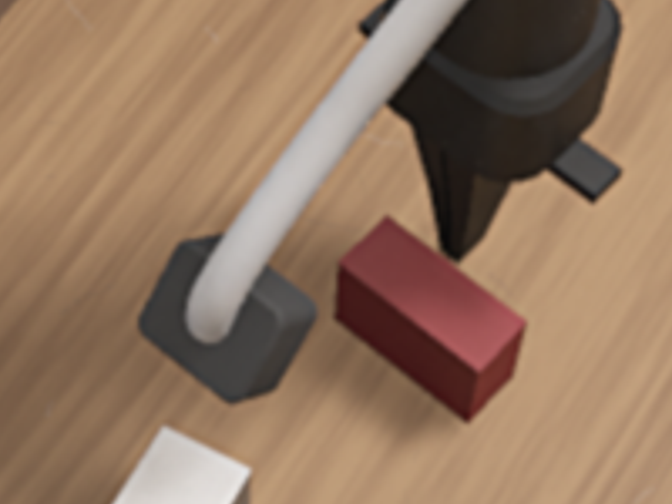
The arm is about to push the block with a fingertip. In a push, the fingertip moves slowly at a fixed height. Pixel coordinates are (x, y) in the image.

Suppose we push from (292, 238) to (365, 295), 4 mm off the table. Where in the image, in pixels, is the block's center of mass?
(427, 320)

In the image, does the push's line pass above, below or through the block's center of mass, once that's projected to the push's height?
Through it

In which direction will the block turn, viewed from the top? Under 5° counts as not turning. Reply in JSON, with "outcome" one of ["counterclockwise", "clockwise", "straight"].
{"outcome": "straight"}
